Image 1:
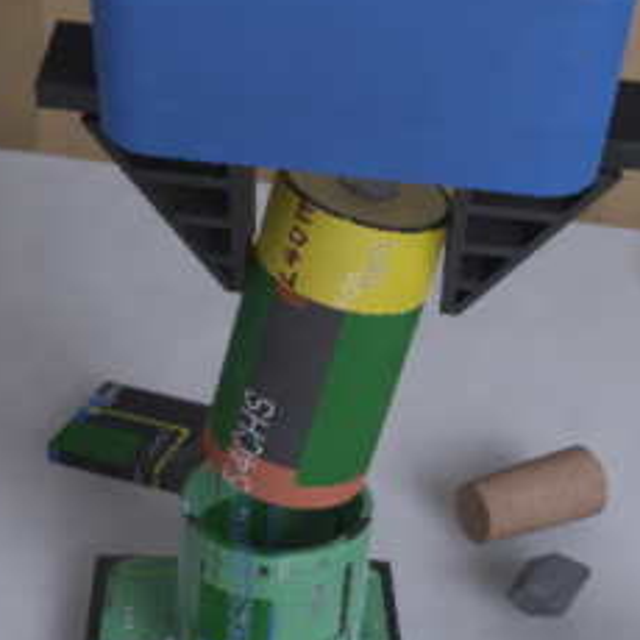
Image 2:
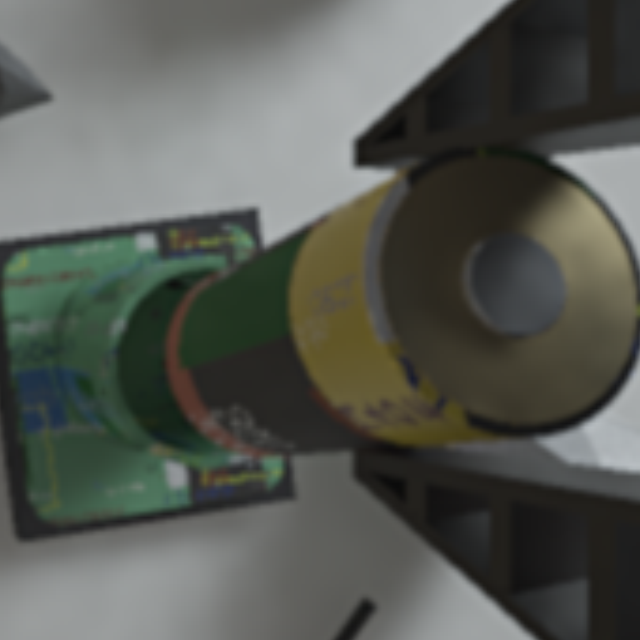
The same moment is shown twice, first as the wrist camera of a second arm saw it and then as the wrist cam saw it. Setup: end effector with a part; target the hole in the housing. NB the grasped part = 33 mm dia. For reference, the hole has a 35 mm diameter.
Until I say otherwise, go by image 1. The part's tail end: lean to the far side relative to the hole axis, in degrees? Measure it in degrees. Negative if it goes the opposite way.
-2

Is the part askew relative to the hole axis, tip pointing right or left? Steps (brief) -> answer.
Tip at (285, 456)
50 mm back along its center line: (351, 237)
If it were straight, that would be at (301, 226)
The difference has a component of 50.5 px right
At about 5.5 px/mm, that's 50.5 / 5.5 = 9.2 mm
Its tail end leans asin(9.2 / 50) = 11° that way, so its tip points left
Answer: Left

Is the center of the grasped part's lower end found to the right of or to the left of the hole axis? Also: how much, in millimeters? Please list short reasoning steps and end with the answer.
Tip at (285, 456), hole at (277, 498)
Gap along the axis ≈ 12.8 mm
Pushed straight in, it lands at (281, 509)
Its miss has a component of 4.1 px right
Scale that way ≈ 4.99 px/mm
Offset = 4.1 / 4.99 = 0.8 mm
Answer: 0.8 mm right

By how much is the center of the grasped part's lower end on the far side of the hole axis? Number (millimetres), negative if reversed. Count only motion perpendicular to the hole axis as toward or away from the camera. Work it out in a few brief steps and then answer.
Image 1: tip at (285, 456), hole at (277, 498)
Image 2: tip at (259, 360), hole at (208, 362)
Let g be the gap along the axis, d the offset away from image 1's camera, and s the offset to the right in image 1
s ≈ 0.8 mm
In image 1 it looks 8.2 mm out along the axis: 0.82 g + 0.57 d = 8.2
In image 2 it looks 8.2 mm out along the axis: 0.37 g - 0.91 d - 0.2 s = 8.2
Solving: g = 12.8 mm, d = -4.0 mm
Answer: -4.0

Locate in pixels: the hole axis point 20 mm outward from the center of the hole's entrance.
(283, 413)

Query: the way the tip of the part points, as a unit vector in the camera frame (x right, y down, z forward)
[-0.28, 0.85, 0.44]

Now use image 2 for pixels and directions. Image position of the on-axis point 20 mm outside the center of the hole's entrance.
(255, 369)

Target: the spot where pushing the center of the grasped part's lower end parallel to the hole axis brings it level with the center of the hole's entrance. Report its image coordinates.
(229, 356)
